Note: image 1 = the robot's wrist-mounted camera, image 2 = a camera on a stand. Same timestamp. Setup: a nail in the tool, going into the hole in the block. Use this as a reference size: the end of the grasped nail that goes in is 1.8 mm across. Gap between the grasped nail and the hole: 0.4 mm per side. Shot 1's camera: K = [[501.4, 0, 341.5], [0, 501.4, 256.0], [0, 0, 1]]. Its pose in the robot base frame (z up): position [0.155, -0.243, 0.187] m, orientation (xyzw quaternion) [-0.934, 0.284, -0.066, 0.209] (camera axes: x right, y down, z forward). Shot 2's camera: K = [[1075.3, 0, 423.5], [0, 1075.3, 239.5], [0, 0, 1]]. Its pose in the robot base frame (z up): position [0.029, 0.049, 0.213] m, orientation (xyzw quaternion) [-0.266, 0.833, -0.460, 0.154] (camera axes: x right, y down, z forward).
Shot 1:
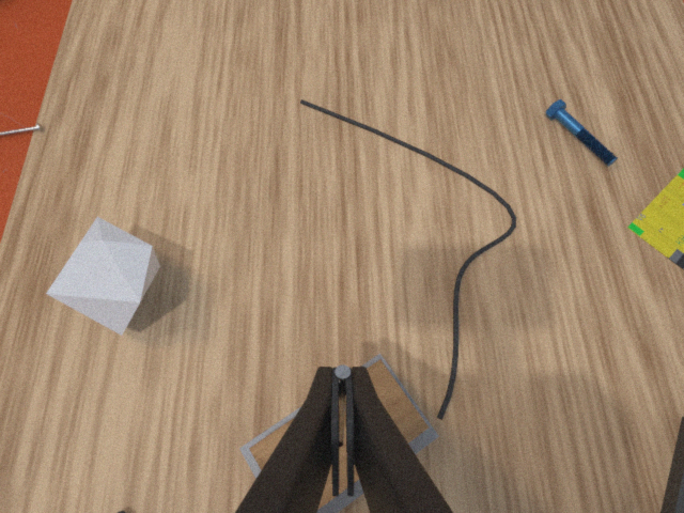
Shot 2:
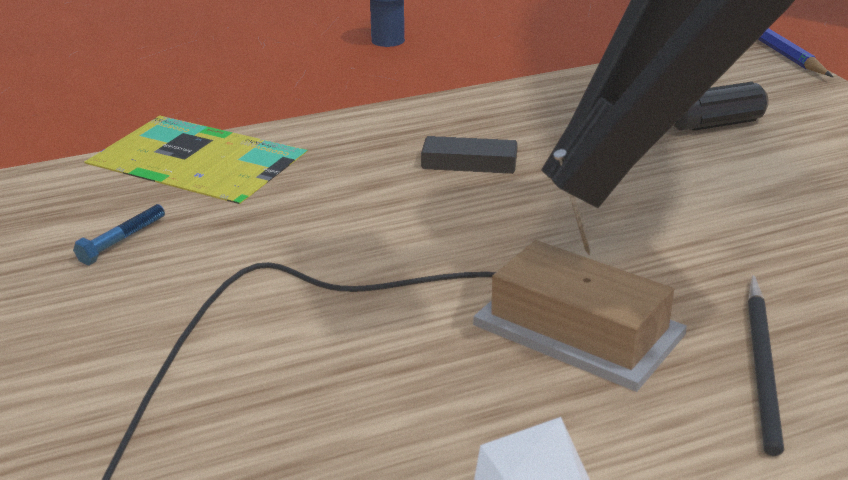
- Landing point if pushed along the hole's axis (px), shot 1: (340, 444)
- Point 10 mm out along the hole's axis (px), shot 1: (339, 440)

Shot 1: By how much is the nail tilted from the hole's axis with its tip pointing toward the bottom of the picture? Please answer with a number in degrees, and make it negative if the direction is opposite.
+18
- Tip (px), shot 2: (589, 255)
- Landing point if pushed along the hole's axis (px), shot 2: (587, 279)
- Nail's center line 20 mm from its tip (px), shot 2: (576, 209)
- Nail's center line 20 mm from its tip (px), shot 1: (341, 412)
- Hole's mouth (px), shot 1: (339, 442)
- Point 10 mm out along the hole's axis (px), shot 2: (588, 255)
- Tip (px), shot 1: (340, 441)

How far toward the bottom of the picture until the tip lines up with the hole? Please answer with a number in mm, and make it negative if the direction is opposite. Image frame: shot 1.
-0.4
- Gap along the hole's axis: 9.8 mm
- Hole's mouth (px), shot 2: (586, 280)
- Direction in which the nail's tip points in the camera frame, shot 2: [0.30, 0.75, 0.59]
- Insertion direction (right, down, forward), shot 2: [0.01, 0.85, 0.53]

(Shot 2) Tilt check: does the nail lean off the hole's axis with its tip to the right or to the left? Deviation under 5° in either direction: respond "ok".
Right

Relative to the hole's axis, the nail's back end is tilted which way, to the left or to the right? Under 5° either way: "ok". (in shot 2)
Left
